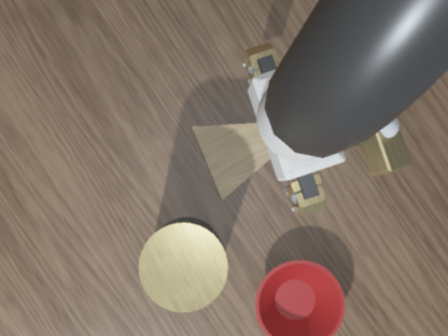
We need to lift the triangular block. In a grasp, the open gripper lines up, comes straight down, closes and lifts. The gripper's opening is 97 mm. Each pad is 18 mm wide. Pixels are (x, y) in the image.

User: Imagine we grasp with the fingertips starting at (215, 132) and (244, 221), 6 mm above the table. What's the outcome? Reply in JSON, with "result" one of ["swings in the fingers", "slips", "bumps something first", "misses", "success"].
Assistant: {"result": "bumps something first"}
